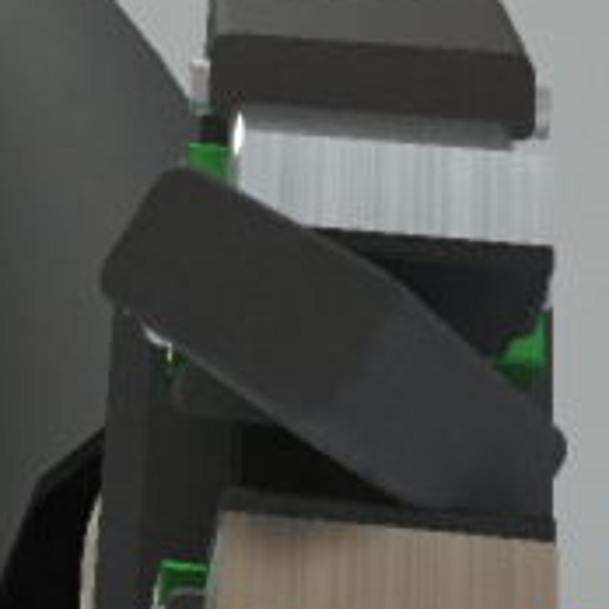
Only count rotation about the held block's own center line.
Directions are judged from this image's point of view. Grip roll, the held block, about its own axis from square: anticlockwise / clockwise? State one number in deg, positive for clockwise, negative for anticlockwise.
32

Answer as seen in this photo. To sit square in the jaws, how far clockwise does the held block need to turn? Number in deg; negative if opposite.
-32

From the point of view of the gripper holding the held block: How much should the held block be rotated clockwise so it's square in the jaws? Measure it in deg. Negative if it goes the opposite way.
32
